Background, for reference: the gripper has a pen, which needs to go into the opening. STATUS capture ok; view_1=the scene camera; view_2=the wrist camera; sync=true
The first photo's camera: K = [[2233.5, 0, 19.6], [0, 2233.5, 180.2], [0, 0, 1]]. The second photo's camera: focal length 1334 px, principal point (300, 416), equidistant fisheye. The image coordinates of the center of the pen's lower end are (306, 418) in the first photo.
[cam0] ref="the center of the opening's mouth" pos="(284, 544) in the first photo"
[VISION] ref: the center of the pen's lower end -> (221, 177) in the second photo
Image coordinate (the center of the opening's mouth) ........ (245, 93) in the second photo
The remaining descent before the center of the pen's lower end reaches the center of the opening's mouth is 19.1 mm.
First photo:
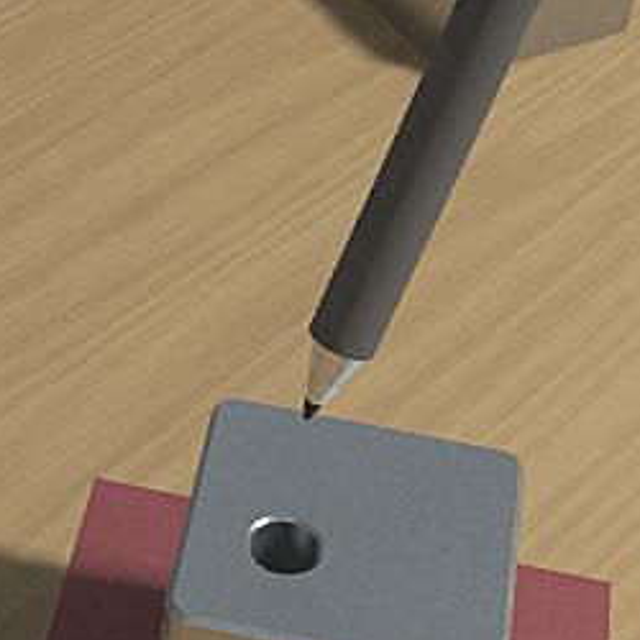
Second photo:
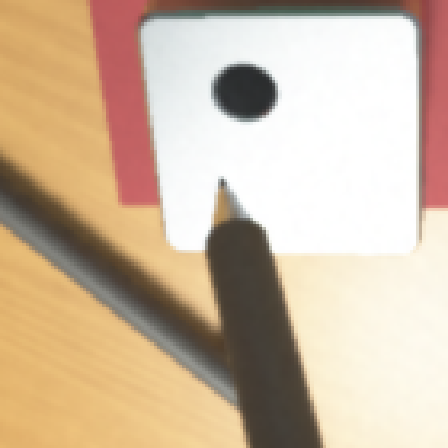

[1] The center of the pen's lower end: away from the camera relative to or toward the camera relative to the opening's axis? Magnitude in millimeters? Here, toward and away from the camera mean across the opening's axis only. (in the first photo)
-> 0 mm
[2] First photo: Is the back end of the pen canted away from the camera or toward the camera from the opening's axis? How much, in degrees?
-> Away, 17°
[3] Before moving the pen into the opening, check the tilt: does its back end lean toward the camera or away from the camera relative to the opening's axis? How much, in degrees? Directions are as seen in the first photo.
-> Away, 17°
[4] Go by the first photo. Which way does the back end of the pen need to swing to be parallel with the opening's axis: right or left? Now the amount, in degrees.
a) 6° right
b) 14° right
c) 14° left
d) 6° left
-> c
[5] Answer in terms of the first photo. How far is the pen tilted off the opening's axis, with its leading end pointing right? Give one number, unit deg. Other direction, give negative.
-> -14
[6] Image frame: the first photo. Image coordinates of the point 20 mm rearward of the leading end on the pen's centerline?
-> (382, 251)
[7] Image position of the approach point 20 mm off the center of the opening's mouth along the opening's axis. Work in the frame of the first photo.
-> (306, 411)
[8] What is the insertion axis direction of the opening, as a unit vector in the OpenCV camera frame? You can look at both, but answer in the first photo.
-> [-0.04, 0.78, 0.63]
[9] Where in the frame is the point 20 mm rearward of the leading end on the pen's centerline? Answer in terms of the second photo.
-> (254, 316)
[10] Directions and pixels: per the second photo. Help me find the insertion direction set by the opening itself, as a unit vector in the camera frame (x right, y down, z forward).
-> [0.10, -0.68, 0.73]
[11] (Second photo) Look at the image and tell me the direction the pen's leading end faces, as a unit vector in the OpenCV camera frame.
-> [-0.20, -0.81, 0.56]
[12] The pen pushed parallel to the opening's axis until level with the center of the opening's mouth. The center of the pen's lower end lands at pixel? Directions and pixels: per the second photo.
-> (244, 93)
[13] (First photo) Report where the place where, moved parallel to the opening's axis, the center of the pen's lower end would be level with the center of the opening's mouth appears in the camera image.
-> (284, 545)
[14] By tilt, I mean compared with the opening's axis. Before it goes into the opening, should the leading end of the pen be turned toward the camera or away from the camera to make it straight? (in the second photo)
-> away
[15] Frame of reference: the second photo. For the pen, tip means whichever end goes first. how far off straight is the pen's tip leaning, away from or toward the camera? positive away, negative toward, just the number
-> -8°
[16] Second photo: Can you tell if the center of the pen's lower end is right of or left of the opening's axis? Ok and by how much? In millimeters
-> 0 mm
